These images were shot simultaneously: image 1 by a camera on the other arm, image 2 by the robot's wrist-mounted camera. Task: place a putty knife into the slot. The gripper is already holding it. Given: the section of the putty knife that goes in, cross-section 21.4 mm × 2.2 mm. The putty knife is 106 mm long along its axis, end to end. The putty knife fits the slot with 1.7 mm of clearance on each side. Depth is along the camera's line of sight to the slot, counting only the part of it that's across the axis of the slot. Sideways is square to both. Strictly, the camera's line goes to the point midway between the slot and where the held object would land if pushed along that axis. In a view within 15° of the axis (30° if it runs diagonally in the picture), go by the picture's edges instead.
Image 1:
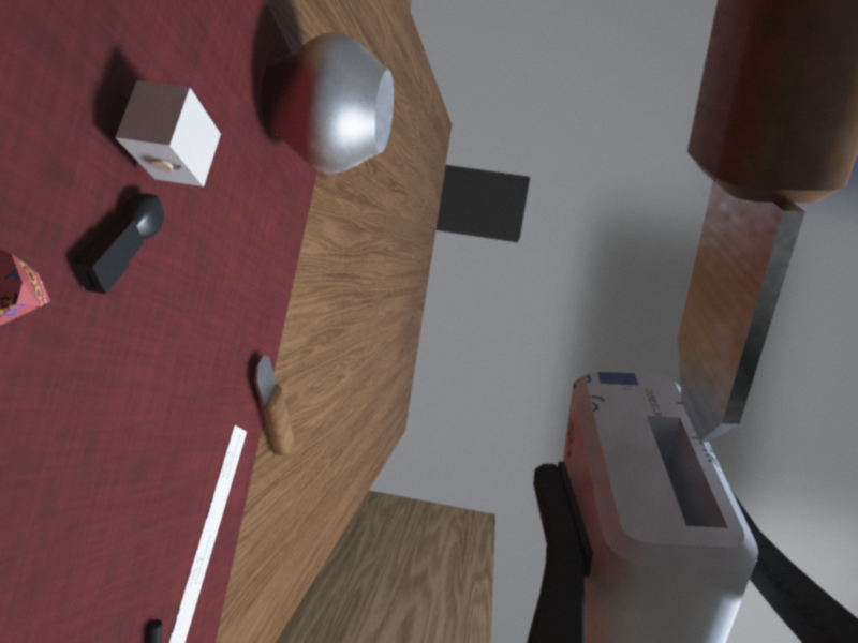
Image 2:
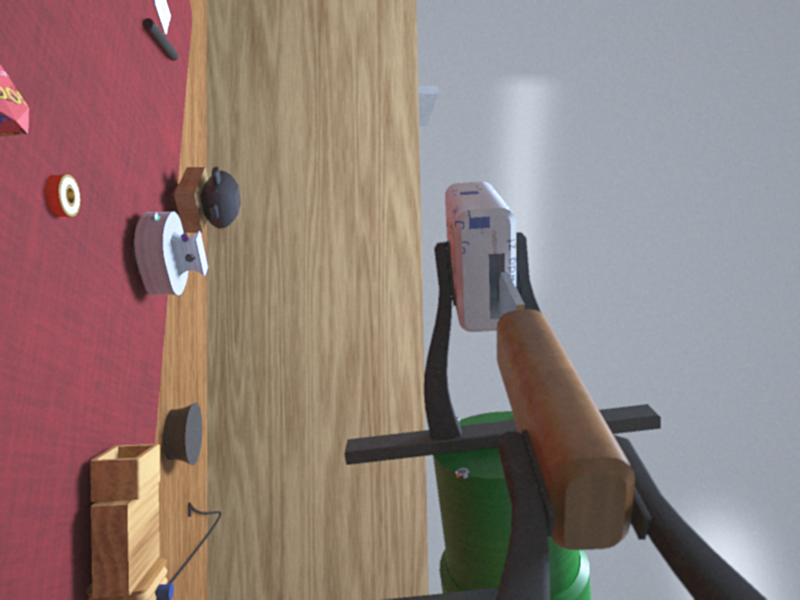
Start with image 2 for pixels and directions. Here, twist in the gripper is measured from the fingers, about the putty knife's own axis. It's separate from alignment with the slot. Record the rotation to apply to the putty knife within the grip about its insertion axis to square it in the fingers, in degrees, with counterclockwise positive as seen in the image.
-7°
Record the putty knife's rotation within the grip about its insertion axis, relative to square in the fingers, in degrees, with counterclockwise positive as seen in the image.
+7°
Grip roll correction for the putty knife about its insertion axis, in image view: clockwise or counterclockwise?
clockwise
